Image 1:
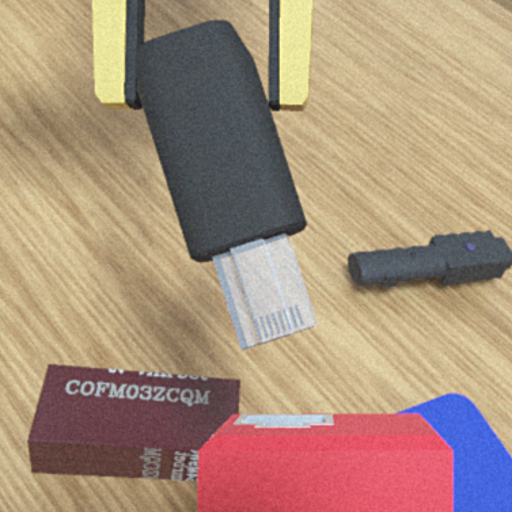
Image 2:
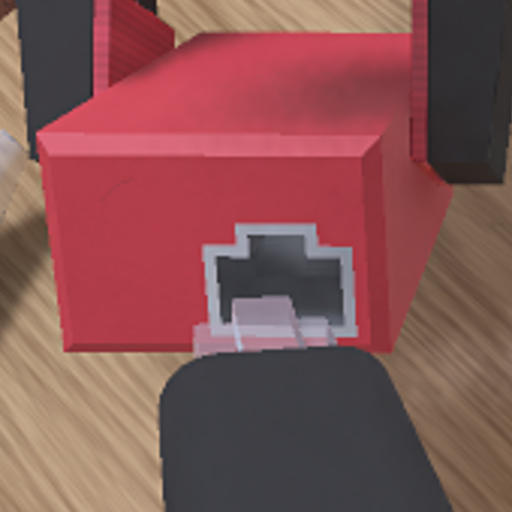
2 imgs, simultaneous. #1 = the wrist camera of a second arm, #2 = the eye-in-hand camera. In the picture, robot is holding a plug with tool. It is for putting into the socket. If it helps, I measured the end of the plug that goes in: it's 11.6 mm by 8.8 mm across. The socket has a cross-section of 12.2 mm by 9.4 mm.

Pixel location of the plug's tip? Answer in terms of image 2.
[261, 354]
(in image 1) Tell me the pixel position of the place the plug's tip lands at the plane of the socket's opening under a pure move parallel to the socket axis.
[280, 417]
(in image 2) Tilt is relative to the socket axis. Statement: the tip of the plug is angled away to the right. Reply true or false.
false
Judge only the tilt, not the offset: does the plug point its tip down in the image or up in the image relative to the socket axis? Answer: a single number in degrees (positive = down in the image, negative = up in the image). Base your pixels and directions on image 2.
0
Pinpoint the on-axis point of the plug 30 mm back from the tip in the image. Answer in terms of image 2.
[299, 500]
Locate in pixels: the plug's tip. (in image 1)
[280, 337]
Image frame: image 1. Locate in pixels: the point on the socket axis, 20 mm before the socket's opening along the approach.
[286, 287]
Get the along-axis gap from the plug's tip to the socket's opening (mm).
12.3 mm
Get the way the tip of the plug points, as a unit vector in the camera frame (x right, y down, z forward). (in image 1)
[0.31, 0.95, -0.04]
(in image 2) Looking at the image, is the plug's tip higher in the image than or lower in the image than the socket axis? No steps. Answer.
lower
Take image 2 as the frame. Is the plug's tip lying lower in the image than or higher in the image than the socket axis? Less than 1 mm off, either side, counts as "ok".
lower
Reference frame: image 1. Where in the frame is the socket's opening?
[285, 419]
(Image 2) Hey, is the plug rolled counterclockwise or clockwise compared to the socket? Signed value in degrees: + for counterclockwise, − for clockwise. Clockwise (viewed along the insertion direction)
-3
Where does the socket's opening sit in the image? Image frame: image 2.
[280, 291]
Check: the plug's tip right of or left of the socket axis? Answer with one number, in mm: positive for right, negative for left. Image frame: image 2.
0.9
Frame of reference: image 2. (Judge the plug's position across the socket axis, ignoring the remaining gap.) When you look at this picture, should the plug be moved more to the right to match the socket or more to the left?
left
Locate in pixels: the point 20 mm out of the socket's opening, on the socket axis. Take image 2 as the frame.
[229, 370]
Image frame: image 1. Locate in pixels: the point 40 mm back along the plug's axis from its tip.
[203, 94]
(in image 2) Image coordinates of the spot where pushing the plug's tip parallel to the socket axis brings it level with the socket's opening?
[290, 307]
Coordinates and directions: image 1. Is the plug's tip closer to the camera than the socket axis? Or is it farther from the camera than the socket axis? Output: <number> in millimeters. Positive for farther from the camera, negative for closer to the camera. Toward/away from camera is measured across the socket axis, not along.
1.7
